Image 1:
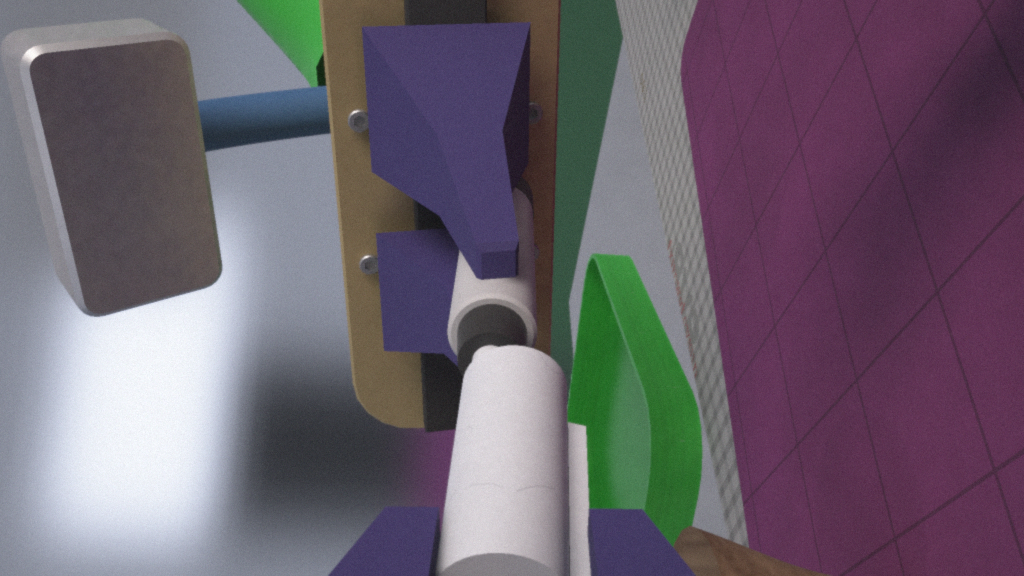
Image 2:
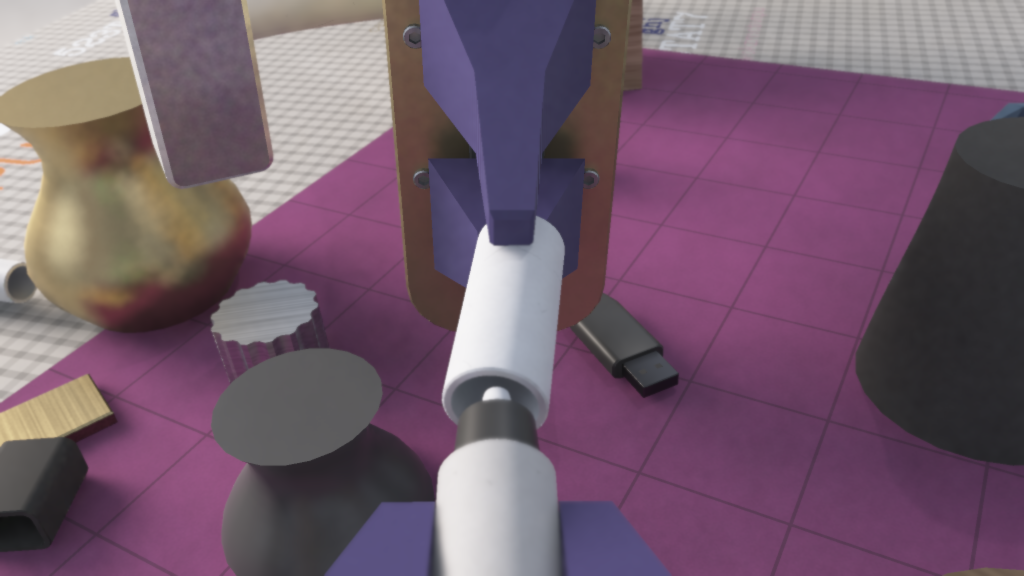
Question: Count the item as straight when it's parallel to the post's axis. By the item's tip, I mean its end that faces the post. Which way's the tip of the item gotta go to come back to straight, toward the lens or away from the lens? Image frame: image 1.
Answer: Away

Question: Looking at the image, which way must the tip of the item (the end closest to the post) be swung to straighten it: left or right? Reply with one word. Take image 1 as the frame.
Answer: left

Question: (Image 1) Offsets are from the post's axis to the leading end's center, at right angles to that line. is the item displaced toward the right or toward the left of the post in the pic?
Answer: toward the right

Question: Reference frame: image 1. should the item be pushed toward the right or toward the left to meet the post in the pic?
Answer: toward the left

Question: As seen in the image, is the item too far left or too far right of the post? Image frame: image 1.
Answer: Too far right
